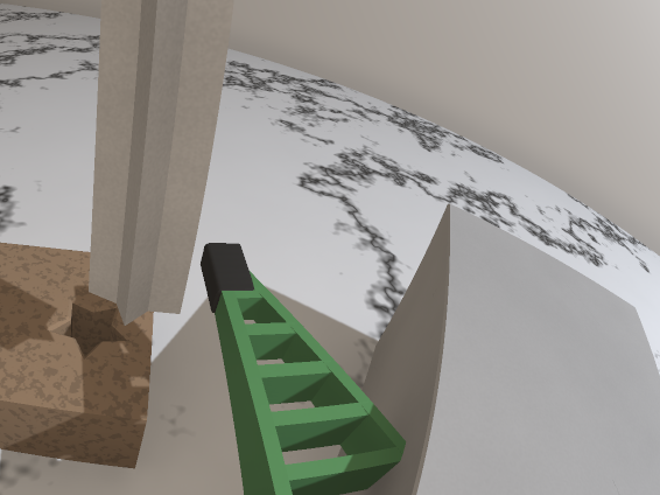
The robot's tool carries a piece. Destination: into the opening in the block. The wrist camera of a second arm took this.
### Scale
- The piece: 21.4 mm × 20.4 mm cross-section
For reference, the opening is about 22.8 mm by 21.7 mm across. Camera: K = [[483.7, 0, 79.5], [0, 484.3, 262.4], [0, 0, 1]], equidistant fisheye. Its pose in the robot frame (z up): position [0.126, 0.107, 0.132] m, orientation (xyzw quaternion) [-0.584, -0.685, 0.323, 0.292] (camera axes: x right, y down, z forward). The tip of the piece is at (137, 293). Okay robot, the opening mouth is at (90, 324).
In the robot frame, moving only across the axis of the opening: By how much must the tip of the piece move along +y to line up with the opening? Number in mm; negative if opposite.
-12.2
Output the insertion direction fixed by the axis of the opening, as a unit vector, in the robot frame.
[0.00, 0.00, -1.00]
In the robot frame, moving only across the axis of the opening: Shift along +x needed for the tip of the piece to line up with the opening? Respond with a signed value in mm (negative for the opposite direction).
-18.5
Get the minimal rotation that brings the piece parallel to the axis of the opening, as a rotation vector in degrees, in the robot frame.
[0, 0, 0]
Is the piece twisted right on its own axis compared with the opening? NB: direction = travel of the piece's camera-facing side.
no
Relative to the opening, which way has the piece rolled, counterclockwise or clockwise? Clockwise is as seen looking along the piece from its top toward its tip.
clockwise
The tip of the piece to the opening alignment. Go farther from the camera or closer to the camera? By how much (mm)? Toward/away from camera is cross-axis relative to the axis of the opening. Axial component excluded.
18.9 mm farther
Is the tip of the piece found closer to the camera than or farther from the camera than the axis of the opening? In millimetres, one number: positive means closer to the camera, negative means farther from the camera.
+18.9
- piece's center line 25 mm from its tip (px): (149, 199)
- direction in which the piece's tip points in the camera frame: [-0.02, 0.79, 0.62]
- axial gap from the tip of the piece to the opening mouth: 31.1 mm
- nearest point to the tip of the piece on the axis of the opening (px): (94, 241)
